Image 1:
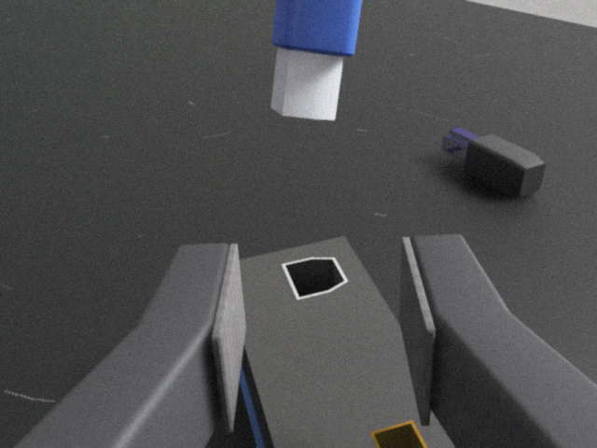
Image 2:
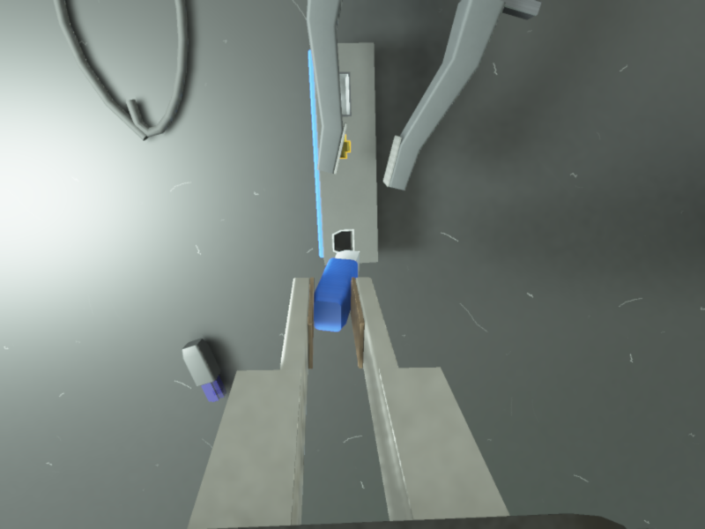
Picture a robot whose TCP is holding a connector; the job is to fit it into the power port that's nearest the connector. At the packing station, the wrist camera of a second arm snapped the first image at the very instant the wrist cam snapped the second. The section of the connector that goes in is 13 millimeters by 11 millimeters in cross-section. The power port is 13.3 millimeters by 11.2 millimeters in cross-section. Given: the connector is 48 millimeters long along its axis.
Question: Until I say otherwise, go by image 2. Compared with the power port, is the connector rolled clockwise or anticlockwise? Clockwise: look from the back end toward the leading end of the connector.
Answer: Clockwise
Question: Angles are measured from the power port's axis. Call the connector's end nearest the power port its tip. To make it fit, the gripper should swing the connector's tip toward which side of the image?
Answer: Left
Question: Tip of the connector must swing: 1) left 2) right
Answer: 1
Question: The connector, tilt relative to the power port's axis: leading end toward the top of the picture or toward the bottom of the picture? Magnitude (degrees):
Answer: 12.9° up
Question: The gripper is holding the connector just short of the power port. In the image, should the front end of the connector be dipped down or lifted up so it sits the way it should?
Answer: down
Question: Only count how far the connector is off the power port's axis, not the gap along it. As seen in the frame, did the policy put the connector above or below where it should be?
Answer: Below
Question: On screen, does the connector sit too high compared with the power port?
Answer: No
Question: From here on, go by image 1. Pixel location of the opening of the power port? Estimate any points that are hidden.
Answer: (315, 275)
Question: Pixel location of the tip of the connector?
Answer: (302, 115)
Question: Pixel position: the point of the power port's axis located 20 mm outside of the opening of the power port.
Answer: (307, 200)
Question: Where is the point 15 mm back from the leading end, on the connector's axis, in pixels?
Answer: (312, 38)
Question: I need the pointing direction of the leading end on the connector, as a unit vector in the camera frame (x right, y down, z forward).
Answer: [-0.13, 0.96, 0.27]
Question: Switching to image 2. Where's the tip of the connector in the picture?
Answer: (348, 261)
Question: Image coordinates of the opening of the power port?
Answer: (343, 242)
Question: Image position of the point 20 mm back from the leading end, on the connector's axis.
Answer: (340, 282)
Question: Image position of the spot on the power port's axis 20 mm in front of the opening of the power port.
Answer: (346, 250)
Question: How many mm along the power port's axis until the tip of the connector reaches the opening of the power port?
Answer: 38.8 mm
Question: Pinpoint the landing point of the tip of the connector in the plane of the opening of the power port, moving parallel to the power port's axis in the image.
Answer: (341, 244)
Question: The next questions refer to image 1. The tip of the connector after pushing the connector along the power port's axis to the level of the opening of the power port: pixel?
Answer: (317, 271)
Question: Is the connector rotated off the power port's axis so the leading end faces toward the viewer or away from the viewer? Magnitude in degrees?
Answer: 16.2° toward
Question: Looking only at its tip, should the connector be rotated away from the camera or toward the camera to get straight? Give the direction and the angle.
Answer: Away from the camera, 16.2°
